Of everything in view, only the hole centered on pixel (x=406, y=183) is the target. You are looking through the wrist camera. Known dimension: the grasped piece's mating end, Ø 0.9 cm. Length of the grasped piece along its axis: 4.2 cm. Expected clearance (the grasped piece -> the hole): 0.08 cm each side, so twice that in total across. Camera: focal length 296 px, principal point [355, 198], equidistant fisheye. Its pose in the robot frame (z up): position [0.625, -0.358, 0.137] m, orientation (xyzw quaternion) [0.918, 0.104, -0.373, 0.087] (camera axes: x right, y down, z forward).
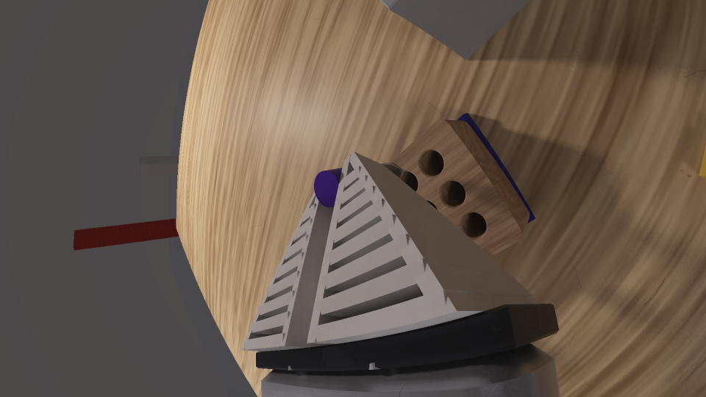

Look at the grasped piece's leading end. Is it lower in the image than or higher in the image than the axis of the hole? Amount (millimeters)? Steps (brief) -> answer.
Tip at [401, 171], hole at [406, 183]
Gap along the axis ≈ 7.4 mm
Pushed straight in, it lands at [410, 168]
Its miss has a component of 12.8 px up in the image
Scale that way ≈ 2.36 px/mm
Offset = 12.8 / 2.36 = 5.4 mm
=> 5.4 mm higher

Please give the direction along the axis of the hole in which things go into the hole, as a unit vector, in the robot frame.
[-0.11, 0.11, -0.99]

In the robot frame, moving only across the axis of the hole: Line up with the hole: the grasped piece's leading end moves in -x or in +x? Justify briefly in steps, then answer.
Move down in the image ≈ 5.4 mm, along [0.45, -0.88, -0.15]
Move away from the camera ≈ 4.1 mm, along [-0.89, -0.46, 0.05]
x: 5.4 × 0.45 + 4.1 × -0.89 = -1.2 mm
=> -x

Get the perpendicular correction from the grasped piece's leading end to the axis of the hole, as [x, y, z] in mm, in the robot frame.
[-1.2, -6.7, -0.6]

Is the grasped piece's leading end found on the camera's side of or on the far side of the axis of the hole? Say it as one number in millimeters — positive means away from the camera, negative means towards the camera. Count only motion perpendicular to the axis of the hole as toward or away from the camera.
-4.1

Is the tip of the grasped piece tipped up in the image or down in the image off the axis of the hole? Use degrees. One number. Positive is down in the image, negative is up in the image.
1

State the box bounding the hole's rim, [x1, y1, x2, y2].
[396, 171, 417, 195]

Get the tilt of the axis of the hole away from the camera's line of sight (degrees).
31

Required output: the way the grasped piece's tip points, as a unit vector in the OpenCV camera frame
[0.64, -0.19, 0.74]

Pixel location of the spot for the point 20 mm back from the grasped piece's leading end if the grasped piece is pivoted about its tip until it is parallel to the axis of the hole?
[372, 179]

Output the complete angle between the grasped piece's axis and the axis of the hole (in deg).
2
